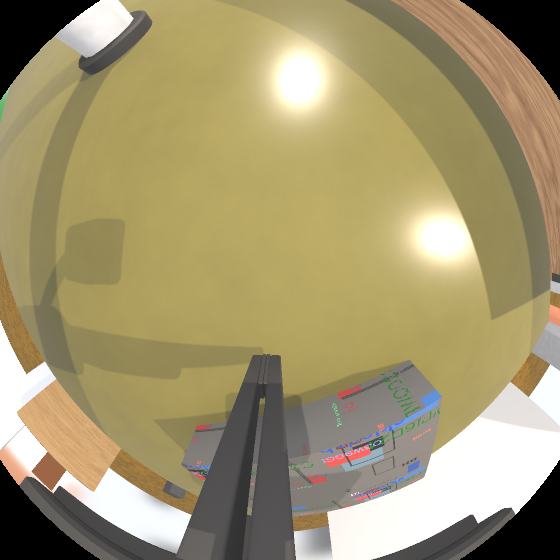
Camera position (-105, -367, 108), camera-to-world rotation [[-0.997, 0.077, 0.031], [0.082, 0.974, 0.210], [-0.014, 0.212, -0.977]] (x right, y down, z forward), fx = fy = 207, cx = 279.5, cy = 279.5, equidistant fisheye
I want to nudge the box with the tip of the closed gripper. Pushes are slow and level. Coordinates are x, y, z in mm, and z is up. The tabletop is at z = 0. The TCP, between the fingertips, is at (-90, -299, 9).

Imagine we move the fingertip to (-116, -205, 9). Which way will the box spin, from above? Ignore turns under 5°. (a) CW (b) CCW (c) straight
c

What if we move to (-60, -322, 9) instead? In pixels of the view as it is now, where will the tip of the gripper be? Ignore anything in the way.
(208, 327)

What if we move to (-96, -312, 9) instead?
(274, 341)
